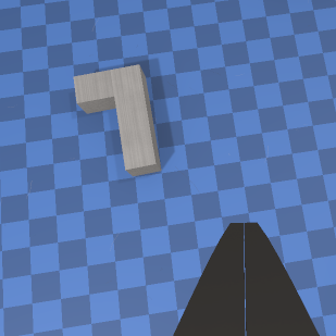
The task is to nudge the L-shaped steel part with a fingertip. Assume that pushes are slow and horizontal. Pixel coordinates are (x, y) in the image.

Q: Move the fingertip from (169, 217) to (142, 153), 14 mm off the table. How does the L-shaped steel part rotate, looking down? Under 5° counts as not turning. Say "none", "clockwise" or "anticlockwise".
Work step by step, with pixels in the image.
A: In the image, it goes mostly up.
The center of mass is at (126, 113).
The push's line passes through the center of mass.
Pushing up, through the center of mass, slides it with almost no turn.
Answer: none
